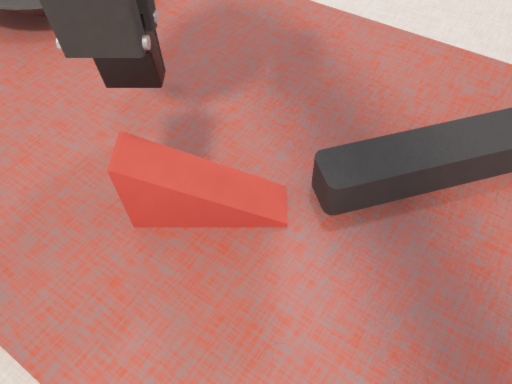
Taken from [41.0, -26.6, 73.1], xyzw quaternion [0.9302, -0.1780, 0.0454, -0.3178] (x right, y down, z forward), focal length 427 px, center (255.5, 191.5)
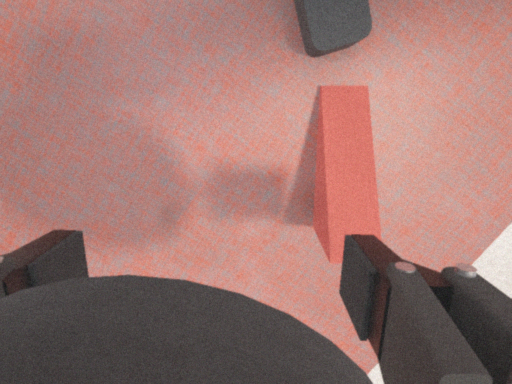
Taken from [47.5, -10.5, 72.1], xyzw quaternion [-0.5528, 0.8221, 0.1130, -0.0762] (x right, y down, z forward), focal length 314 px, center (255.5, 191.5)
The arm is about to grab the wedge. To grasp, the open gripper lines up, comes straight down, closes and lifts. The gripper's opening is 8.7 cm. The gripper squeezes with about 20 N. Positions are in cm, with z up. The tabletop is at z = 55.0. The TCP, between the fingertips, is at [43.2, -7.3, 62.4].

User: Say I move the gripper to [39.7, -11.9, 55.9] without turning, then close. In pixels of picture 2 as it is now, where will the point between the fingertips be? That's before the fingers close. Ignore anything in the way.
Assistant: [331, 229]

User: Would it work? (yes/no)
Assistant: yes

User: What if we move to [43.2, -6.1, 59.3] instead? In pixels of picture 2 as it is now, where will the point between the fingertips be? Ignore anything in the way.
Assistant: [199, 238]

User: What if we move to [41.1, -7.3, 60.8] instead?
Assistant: [240, 285]
